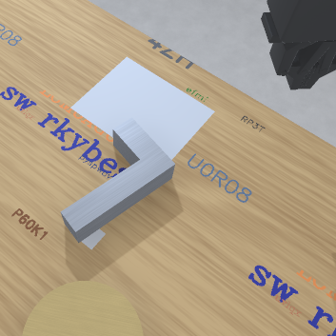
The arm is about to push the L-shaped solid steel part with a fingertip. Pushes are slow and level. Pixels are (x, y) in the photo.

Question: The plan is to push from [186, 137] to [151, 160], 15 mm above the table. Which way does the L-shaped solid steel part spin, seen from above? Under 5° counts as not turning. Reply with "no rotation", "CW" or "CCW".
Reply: no rotation
